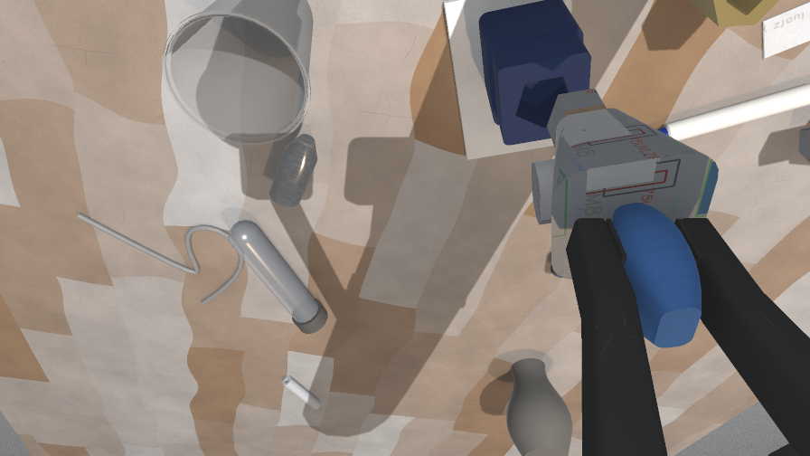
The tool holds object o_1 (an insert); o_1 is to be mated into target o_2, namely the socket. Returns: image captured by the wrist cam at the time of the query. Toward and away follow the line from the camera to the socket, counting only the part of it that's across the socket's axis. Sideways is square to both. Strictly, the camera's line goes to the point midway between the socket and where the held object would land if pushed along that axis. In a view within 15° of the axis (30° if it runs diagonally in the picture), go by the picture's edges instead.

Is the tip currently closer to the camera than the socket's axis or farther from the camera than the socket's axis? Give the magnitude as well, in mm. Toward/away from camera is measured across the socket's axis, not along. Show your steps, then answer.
Tip at [574, 111], socket at [544, 102]
Gap along the axis ≈ 25.3 mm
Pushed straight in, it lands at [559, 79]
Its miss has a component of 13.9 px closer to the camera
Scale that way ≈ 2.04 px/mm
Offset = 13.9 / 2.04 = 6.8 mm
Answer: Closer, 6.8 mm
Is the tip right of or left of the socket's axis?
Right
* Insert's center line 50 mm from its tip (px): [616, 199]
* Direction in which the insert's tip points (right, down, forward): [0.00, -0.69, 0.72]
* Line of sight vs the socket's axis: 33°
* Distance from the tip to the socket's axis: 11.3 mm
